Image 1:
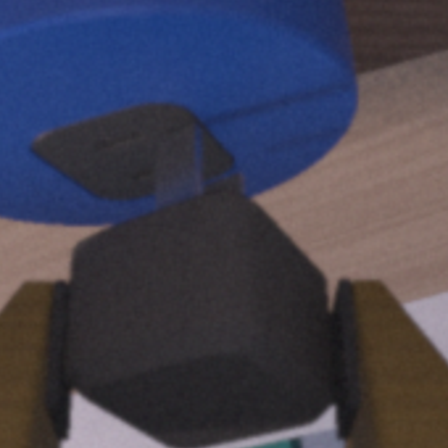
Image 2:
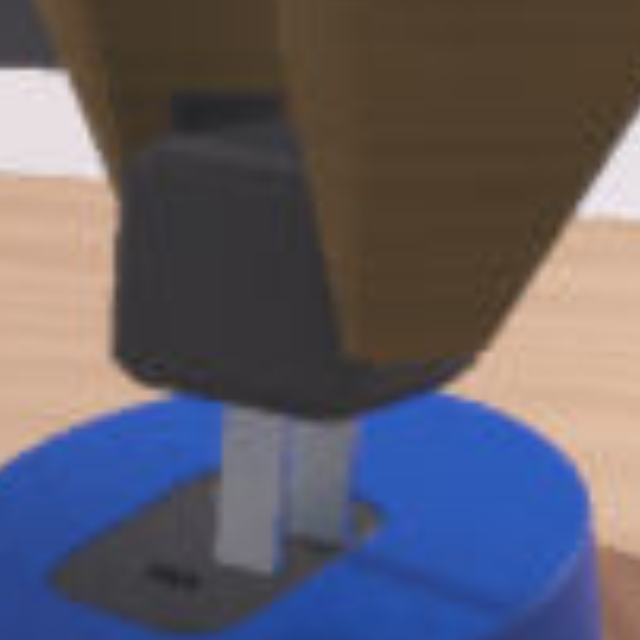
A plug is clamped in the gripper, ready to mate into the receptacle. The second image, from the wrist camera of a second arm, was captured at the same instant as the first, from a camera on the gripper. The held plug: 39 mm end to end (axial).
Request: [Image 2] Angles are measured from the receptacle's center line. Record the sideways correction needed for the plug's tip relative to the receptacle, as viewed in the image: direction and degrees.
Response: Right, 10°
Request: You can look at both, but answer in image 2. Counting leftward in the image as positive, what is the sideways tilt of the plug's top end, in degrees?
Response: -10°
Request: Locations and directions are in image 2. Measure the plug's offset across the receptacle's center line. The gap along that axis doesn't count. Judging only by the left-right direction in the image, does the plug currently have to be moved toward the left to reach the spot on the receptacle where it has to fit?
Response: Yes
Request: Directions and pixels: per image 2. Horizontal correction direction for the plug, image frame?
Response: left
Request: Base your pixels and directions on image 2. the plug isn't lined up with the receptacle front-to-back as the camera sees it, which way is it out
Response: forward, toward the camera
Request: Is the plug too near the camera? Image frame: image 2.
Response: Yes
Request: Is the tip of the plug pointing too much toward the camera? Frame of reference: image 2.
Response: Yes
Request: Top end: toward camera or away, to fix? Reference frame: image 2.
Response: toward
